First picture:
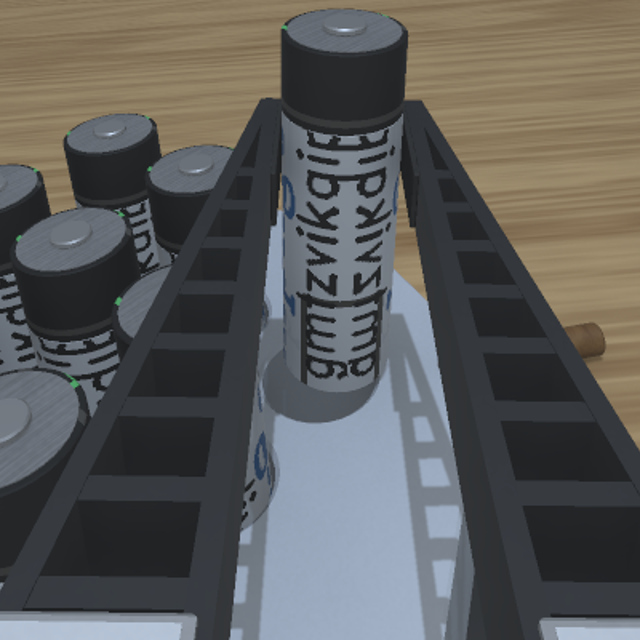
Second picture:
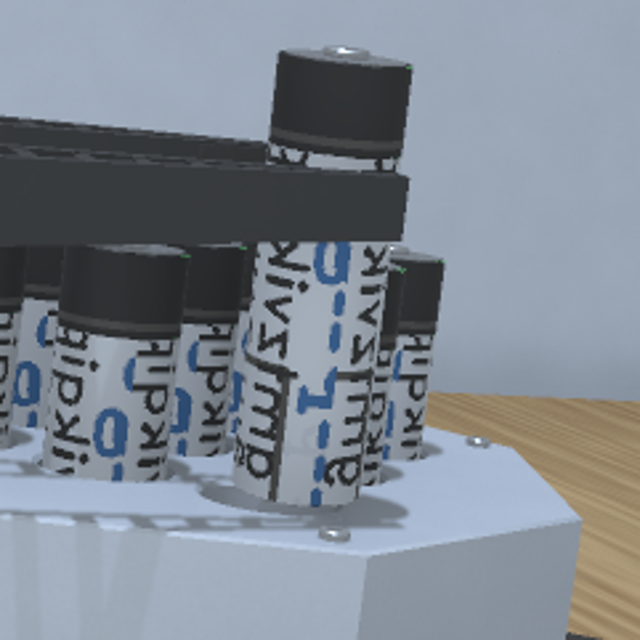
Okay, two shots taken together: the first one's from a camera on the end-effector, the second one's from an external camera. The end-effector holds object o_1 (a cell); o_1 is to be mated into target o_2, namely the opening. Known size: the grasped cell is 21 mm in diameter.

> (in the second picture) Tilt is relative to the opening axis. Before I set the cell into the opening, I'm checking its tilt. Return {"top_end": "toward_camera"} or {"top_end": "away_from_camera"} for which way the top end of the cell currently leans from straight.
{"top_end": "toward_camera"}

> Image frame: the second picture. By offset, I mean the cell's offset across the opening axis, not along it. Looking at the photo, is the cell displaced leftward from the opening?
No

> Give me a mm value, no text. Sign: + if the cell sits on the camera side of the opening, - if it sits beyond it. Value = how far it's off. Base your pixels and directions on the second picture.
2
